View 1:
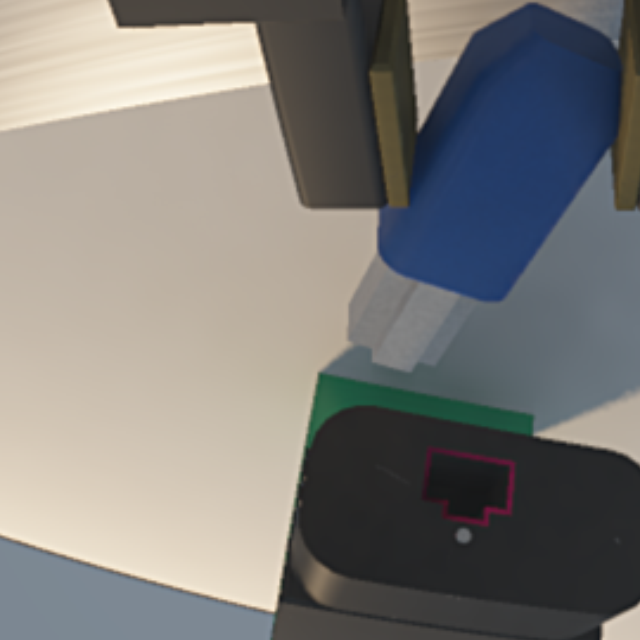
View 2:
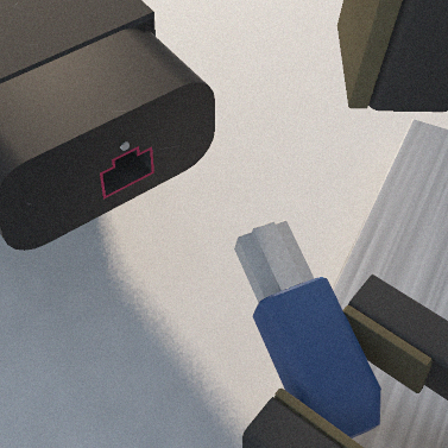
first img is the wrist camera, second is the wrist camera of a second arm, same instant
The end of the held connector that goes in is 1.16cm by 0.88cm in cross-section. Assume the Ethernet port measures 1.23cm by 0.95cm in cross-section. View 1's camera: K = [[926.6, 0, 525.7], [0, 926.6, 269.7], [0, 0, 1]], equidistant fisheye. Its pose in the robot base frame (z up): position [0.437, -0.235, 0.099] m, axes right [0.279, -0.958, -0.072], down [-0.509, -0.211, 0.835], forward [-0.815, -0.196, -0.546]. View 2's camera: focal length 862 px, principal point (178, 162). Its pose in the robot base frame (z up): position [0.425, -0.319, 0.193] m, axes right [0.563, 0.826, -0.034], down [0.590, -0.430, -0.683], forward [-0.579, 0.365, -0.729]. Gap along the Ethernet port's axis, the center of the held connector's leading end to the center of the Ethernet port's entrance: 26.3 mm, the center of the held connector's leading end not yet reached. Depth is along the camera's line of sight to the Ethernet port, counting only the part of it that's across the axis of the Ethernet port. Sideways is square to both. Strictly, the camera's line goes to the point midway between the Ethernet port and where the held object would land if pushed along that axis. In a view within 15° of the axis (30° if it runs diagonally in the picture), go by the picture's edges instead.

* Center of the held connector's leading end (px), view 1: (390, 335)
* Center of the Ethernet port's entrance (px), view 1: (469, 481)
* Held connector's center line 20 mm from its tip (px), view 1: (459, 221)
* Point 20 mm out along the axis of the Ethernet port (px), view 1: (503, 433)
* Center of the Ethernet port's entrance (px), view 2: (127, 172)
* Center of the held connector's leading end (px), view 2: (259, 233)
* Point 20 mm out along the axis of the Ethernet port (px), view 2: (178, 229)
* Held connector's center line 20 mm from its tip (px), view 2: (298, 317)
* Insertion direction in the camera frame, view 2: [-0.56, -0.59, 0.58]
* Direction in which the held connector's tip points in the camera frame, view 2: [-0.37, -0.84, 0.40]
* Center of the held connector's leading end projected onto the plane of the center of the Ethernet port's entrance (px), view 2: (191, 162)
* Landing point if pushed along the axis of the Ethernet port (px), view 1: (364, 414)
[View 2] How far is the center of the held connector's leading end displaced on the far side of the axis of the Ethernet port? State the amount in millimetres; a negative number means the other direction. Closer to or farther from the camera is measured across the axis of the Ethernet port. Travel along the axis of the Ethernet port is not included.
+14.0
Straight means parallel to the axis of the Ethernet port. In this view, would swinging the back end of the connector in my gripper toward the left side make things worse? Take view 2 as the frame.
Yes
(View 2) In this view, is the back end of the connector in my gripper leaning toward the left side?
Yes
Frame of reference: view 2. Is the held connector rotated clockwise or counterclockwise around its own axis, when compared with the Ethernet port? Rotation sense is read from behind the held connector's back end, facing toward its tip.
Counterclockwise
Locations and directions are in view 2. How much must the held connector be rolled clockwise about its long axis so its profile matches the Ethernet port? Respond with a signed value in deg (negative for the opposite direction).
+3.7
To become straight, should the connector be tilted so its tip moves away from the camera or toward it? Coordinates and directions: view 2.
It should be tilted so its tip moves away from the camera.
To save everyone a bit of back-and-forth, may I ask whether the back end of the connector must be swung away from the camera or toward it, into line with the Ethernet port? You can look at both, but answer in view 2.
Toward
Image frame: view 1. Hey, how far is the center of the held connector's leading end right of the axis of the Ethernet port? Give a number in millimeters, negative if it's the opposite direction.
-18.5
